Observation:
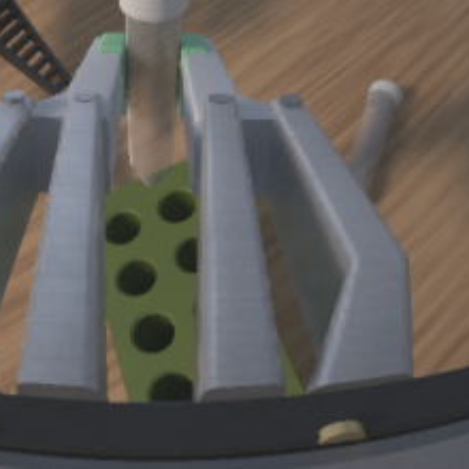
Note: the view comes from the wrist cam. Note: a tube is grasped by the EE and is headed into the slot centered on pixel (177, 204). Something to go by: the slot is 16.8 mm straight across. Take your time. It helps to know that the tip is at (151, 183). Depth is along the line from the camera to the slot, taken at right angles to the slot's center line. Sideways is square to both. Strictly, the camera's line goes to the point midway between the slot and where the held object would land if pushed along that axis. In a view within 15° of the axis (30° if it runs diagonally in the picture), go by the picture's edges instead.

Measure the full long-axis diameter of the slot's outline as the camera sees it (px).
38 px

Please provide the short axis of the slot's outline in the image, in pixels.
30 px

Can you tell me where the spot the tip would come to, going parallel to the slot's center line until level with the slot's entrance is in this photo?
(176, 230)

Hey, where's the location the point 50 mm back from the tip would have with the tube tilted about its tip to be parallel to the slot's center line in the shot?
(104, 92)

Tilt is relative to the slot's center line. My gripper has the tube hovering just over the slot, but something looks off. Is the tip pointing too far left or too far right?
Too far left.

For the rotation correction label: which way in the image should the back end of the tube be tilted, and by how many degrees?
Left, 17°

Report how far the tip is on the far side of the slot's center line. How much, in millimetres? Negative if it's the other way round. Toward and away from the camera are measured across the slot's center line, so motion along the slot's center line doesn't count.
-12.1

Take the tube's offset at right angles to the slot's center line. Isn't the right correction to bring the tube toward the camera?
No

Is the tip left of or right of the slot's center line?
left

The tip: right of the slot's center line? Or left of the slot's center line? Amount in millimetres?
left, 5.5 mm
